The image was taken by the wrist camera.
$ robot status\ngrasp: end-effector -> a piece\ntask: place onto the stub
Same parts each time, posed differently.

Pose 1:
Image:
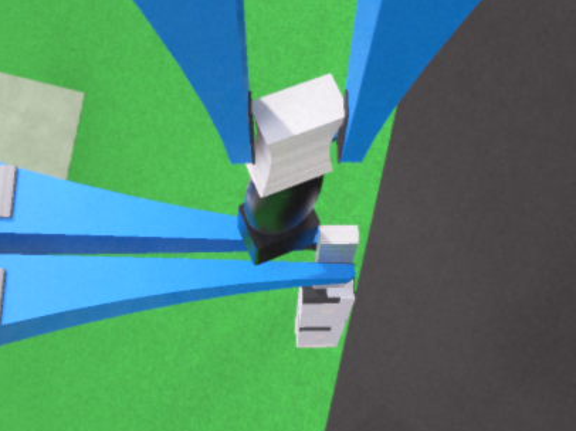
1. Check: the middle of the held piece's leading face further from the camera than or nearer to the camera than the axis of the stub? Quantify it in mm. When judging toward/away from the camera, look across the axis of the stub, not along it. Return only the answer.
nearer, 3 mm
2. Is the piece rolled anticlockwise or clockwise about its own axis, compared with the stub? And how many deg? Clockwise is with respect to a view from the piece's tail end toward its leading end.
anticlockwise, 22.6 deg
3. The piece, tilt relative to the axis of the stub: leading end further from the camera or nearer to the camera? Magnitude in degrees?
nearer, 1.1 deg
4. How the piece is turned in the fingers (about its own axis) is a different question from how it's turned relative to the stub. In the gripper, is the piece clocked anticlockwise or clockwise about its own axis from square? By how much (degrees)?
anticlockwise, 22.6 deg
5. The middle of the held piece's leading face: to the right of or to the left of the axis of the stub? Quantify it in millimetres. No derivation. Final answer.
left, 19 mm
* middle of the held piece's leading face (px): (275, 234)
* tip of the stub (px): (339, 234)
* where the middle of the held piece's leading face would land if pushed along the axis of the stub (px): (275, 237)
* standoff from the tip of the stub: 3 mm

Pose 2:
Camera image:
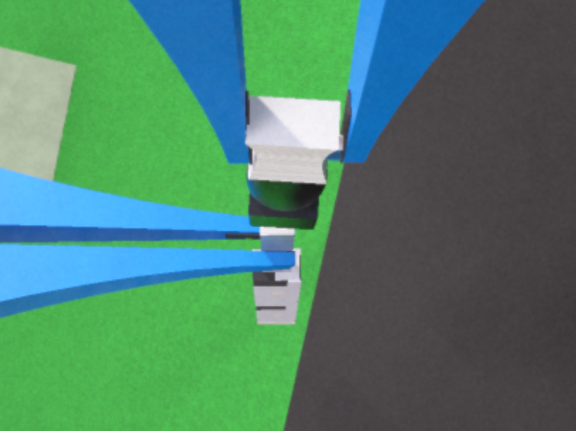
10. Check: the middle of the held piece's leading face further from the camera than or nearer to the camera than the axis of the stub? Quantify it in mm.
nearer, 1 mm
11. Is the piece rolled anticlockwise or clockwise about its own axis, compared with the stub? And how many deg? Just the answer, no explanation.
clockwise, 4.0 deg
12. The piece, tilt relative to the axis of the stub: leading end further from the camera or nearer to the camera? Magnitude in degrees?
further, 5.6 deg
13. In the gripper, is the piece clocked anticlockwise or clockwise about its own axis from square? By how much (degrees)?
clockwise, 4.1 deg
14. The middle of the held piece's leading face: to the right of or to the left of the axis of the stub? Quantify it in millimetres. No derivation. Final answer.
right, 2 mm
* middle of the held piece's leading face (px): (282, 205)
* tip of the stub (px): (277, 226)
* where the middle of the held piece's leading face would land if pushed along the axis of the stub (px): (282, 229)
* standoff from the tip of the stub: 27 mm

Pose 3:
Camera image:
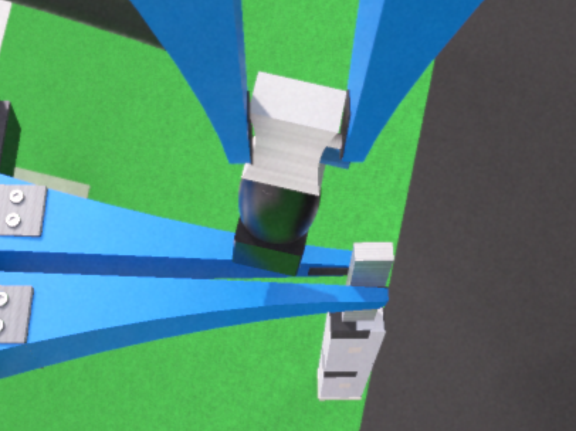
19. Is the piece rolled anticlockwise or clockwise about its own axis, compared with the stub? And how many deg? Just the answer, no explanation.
clockwise, 12.6 deg
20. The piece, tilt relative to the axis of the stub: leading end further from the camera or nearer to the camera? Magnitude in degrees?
further, 1.3 deg
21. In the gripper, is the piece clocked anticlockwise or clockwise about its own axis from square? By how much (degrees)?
clockwise, 12.7 deg
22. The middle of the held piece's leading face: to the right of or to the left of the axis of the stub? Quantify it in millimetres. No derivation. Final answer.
left, 31 mm
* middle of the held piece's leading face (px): (269, 248)
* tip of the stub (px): (373, 251)
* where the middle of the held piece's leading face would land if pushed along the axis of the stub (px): (269, 250)
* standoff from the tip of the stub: 1 mm

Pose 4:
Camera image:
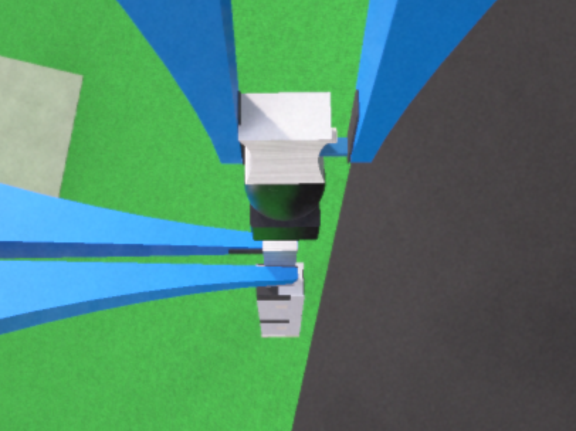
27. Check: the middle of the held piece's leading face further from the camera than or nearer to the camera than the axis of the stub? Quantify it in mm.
nearer, 1 mm
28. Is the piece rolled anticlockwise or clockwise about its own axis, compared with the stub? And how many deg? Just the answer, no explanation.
0.0 deg
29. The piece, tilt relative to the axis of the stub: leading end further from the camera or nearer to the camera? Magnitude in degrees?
further, 2.5 deg
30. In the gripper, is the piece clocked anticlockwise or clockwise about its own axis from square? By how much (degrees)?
0.0 deg
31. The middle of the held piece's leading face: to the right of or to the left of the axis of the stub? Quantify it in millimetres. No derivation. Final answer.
right, 2 mm
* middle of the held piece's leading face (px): (285, 218)
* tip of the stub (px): (279, 242)
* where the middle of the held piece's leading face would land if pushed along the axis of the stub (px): (284, 245)
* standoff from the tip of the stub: 30 mm

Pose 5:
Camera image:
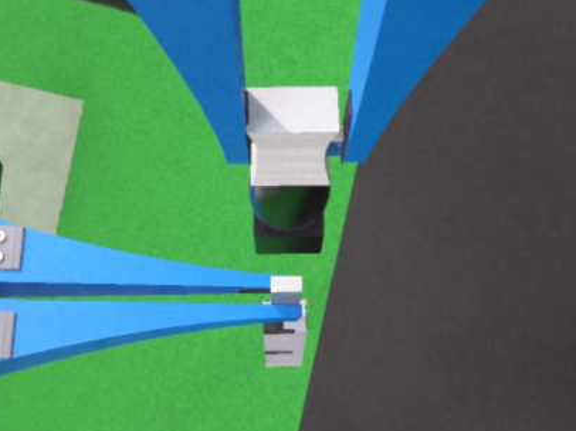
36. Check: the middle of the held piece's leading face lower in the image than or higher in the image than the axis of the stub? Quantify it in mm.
0 mm
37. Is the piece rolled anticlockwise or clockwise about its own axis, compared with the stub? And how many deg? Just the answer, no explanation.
0.0 deg
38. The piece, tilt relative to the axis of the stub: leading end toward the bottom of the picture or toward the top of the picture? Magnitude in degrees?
0.0 deg
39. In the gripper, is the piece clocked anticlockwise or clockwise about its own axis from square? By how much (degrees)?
0.0 deg
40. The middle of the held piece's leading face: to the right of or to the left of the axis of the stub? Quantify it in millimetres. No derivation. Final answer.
0 mm
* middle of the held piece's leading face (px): (287, 231)
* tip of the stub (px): (286, 284)
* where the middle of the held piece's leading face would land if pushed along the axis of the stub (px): (286, 284)
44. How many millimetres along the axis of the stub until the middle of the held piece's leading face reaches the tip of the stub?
Unclear when looking along the axis: roughly 56 to 87 mm. A look from the side would help.

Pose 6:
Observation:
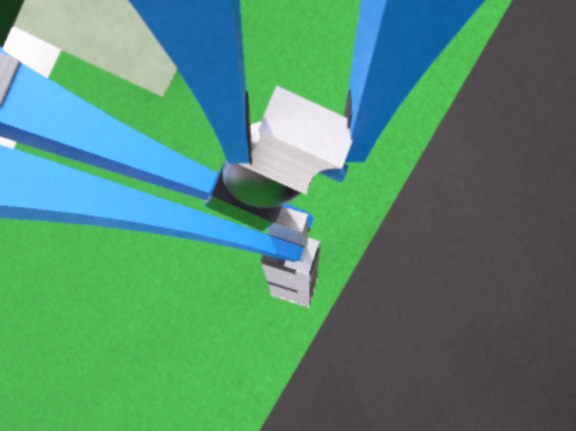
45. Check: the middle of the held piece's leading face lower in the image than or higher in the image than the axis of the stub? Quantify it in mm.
higher, 5 mm
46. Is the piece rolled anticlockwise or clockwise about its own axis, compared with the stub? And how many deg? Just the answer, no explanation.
clockwise, 3.7 deg
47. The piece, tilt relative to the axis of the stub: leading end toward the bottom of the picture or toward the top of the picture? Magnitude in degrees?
up, 3.6 deg
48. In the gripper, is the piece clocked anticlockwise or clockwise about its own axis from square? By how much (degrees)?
clockwise, 22.8 deg
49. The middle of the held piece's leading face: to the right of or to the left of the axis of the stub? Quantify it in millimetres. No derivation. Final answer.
left, 13 mm
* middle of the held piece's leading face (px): (242, 198)
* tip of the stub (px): (287, 217)
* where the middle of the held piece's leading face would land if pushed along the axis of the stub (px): (244, 203)
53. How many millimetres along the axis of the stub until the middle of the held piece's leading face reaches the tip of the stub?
Unclear when looking along the axis: roughly 1 to 26 mm. A look from the side would help.

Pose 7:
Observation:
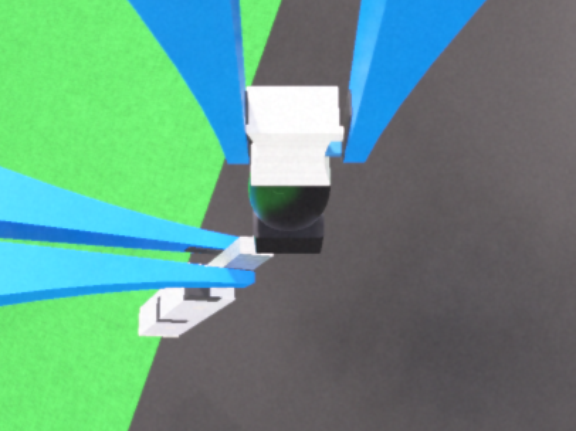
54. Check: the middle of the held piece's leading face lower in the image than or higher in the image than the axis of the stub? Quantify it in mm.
lower, 3 mm
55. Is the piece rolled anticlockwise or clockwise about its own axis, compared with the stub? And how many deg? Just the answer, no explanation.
clockwise, 0.7 deg
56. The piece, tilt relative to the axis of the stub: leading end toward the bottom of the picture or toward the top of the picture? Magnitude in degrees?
down, 1.6 deg
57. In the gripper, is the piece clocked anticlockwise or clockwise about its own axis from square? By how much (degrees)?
clockwise, 0.7 deg
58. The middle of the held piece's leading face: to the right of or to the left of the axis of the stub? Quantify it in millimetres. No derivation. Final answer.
0 mm
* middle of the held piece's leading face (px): (287, 231)
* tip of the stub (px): (256, 246)
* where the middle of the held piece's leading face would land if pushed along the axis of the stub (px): (255, 255)
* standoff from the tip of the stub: 30 mm

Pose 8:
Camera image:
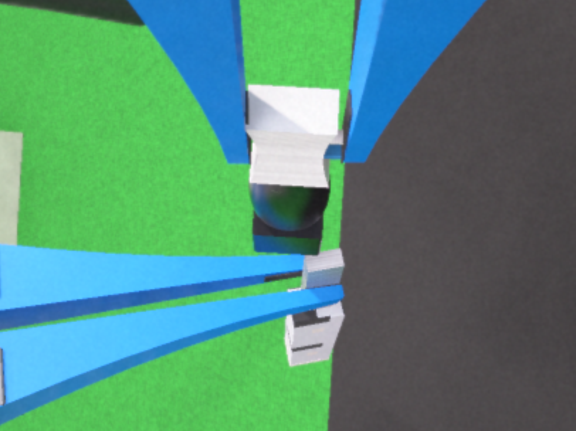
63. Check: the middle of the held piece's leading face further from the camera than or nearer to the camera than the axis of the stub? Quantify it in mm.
further, 4 mm
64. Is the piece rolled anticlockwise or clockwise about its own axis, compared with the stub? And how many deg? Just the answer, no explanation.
clockwise, 14.0 deg
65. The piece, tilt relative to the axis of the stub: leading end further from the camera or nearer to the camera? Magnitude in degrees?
further, 0.3 deg
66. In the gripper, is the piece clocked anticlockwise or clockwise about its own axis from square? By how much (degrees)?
clockwise, 4.5 deg
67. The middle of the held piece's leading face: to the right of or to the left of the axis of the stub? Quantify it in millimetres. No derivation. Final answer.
left, 12 mm
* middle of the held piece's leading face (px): (287, 231)
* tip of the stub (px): (324, 260)
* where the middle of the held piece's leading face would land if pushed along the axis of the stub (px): (287, 243)
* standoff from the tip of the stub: 11 mm
